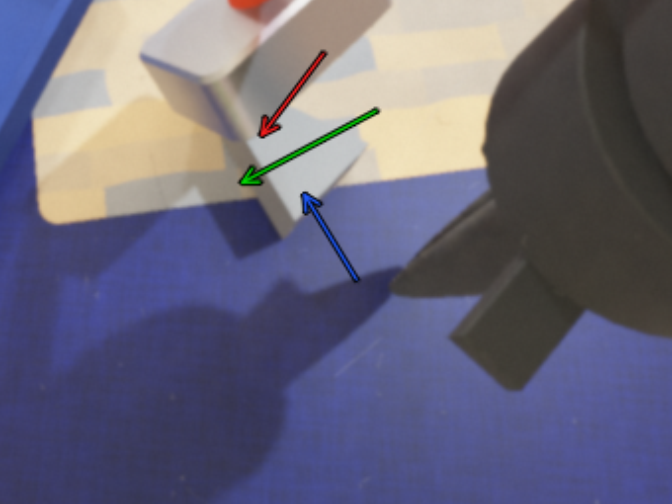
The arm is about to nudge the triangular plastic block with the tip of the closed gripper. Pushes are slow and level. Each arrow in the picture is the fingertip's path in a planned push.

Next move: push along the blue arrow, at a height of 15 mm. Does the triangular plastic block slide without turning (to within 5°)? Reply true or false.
true

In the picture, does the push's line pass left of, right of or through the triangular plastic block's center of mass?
Through it

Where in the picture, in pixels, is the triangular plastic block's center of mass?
(280, 155)

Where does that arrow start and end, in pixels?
From (356, 279) to (304, 194)
